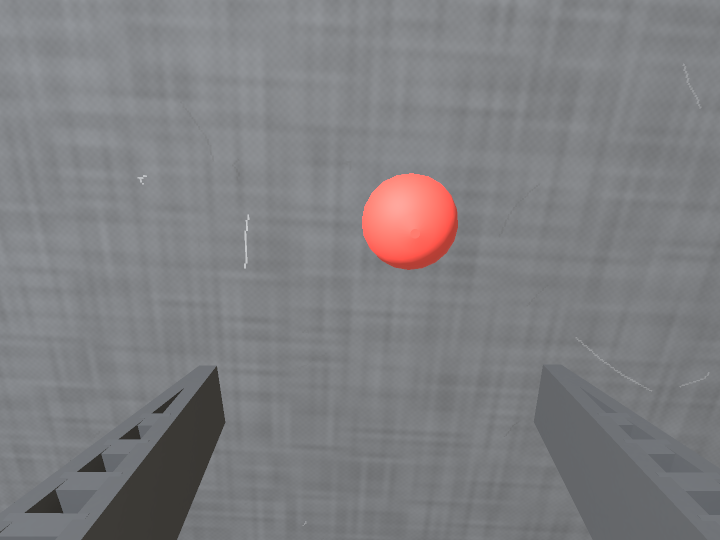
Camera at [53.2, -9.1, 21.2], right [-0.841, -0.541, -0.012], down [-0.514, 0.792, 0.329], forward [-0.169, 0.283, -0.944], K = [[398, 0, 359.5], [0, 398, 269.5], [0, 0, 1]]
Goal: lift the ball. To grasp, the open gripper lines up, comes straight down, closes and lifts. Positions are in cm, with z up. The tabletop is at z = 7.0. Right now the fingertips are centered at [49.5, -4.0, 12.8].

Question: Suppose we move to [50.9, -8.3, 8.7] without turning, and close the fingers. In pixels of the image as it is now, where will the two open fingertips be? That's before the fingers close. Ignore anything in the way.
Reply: [286, 195] and [543, 193]

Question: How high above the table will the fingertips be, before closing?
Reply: 1.7 cm

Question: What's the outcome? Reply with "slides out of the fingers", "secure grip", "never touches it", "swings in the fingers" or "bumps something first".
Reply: secure grip
